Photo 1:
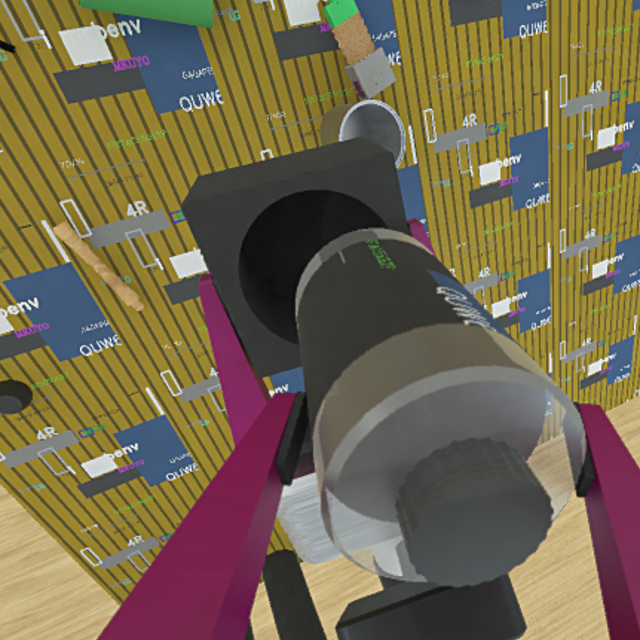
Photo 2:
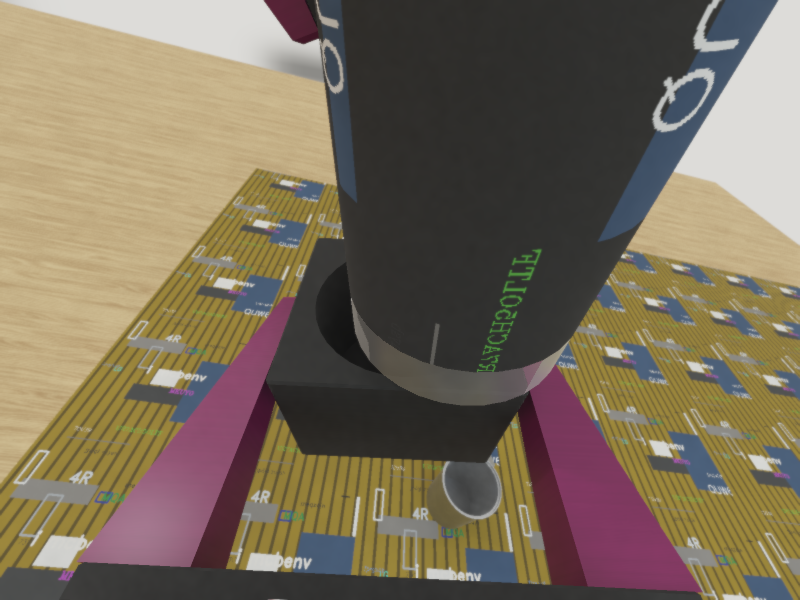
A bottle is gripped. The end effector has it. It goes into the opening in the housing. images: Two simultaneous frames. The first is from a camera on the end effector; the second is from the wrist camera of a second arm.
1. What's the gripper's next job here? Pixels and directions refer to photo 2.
Shift the bottle 16.6 mm left and 12.3 mm away from the camera. Then push it straight in.
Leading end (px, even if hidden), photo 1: (374,307)
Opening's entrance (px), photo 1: (324,276)
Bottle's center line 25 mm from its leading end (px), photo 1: (387,333)
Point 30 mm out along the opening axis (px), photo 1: (333,305)
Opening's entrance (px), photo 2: (404,300)
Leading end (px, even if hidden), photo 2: (454,316)
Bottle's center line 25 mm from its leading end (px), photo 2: (467,248)
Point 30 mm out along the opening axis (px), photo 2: (408,227)
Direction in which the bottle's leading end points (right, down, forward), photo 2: [-0.02, 0.71, 0.71]
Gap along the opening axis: 8.5 mm
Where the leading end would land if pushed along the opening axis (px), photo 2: (450,333)
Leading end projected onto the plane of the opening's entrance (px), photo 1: (370,299)
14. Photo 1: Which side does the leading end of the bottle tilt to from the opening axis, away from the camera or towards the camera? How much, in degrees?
0.5 degrees away
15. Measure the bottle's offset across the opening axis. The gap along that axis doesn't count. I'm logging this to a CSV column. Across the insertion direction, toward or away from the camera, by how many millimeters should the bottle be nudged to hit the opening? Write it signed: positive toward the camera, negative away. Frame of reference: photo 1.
15.7
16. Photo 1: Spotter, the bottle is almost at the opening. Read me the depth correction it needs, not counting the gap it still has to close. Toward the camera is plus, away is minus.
+15.7 mm
